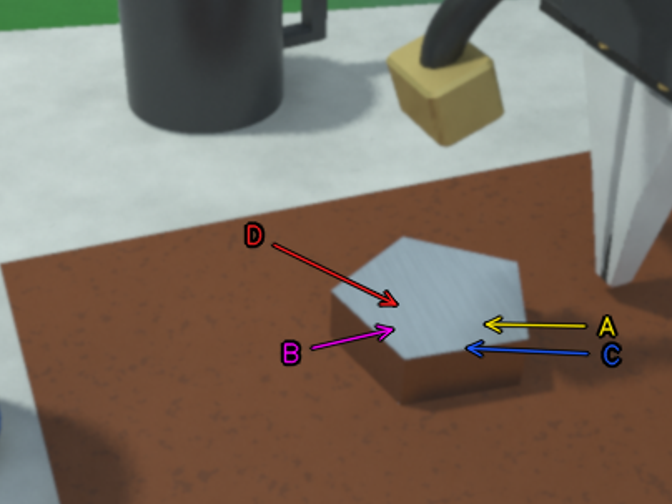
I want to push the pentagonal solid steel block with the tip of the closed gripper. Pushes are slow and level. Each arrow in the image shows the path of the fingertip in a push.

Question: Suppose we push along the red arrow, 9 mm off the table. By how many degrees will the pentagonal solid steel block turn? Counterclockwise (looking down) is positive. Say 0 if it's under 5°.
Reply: 0
